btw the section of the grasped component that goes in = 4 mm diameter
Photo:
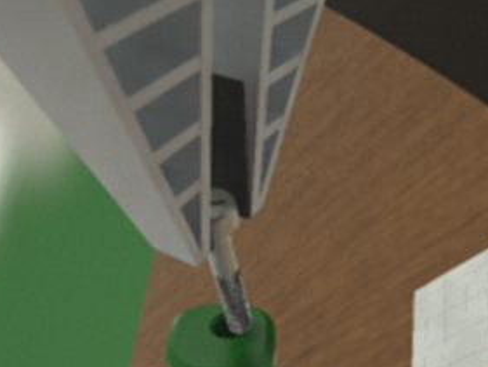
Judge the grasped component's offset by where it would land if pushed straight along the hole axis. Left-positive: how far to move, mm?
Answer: 2.1 mm
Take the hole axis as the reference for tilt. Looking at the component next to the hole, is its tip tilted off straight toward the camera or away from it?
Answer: Its tip is tilted off away from the camera.
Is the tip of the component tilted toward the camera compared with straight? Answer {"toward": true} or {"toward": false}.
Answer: {"toward": false}
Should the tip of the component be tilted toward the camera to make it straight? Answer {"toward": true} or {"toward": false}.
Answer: {"toward": true}
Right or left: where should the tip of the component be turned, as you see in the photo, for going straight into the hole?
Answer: left
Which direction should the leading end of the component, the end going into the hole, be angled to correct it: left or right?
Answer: left
